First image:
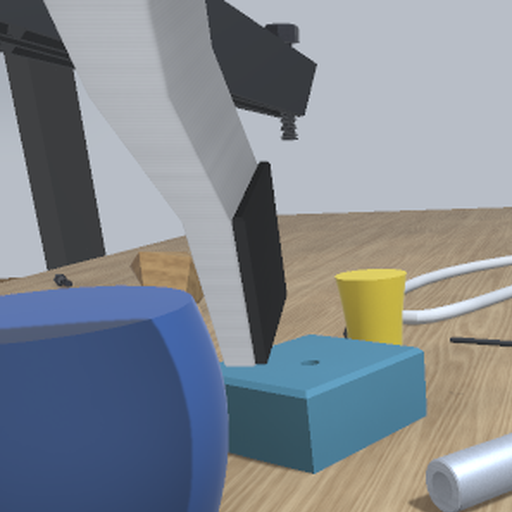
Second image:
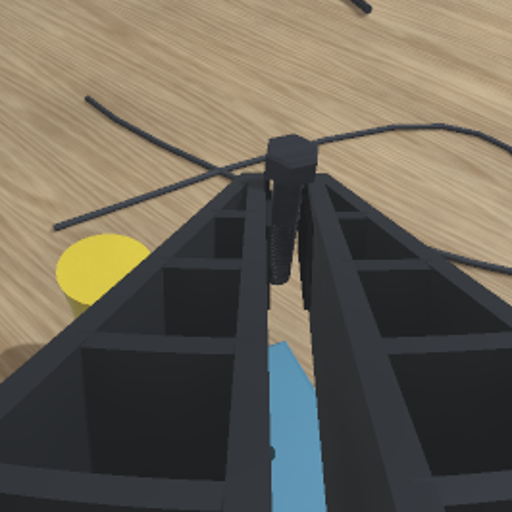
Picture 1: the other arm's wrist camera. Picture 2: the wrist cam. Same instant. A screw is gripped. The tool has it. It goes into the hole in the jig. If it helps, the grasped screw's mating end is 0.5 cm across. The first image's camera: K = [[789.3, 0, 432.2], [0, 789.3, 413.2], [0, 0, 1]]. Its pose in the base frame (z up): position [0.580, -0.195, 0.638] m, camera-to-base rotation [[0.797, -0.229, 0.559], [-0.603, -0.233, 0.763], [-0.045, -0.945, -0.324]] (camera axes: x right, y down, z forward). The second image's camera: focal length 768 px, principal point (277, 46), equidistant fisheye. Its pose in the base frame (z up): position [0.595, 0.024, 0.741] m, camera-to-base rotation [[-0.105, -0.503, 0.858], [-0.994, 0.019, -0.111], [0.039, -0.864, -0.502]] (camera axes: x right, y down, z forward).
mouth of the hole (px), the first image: (310, 362)
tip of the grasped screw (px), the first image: (289, 139)
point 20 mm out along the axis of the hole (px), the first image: (303, 296)
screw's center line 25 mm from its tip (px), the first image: (282, 38)
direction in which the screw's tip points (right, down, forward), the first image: [0.01, 0.93, 0.36]
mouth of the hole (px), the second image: (263, 453)
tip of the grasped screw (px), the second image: (276, 275)
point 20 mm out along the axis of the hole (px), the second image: (265, 408)
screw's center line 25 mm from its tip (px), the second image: (290, 164)
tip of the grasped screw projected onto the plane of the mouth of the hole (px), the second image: (265, 452)
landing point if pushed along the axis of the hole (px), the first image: (311, 363)
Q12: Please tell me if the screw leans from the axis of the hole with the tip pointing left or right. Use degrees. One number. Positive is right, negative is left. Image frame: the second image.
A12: -3.0
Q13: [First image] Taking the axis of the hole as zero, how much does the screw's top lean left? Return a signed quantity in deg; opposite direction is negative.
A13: -1.7
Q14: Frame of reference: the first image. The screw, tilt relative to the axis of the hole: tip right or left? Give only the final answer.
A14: left
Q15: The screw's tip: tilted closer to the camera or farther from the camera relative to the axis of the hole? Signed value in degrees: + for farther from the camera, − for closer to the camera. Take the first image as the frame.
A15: 2.6
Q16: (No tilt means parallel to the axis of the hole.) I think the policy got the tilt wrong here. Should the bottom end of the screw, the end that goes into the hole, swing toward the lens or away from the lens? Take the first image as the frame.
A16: toward
